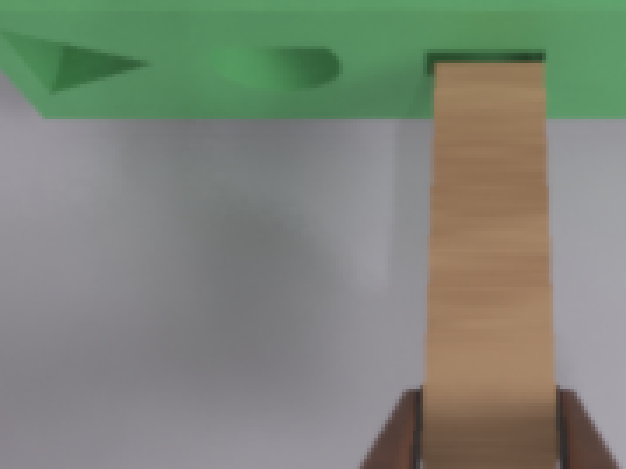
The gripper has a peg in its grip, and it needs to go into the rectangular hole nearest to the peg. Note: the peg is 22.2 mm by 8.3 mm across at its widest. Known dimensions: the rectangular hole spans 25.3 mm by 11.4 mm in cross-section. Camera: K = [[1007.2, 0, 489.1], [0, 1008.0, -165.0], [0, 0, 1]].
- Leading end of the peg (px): (489, 71)
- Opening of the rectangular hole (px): (484, 63)
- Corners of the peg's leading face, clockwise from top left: (435, 62), (543, 62), (542, 80), (437, 80)
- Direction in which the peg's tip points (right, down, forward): [0.00, -0.79, 0.62]
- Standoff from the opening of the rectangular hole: 2 mm
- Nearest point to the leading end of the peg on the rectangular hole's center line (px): (484, 73)
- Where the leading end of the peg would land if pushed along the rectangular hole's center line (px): (489, 61)
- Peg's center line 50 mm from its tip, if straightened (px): (489, 334)
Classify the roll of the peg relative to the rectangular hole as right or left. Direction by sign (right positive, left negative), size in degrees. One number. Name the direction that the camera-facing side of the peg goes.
0
